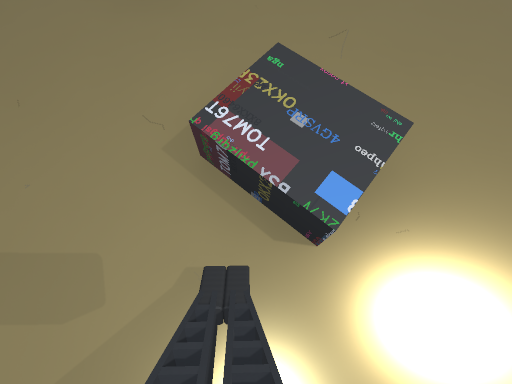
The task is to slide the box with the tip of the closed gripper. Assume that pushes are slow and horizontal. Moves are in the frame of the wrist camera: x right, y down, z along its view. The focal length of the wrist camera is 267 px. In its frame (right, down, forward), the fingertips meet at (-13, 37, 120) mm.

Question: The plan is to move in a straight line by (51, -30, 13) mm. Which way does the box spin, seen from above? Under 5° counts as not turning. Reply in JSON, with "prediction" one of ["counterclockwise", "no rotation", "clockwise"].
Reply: {"prediction": "counterclockwise"}
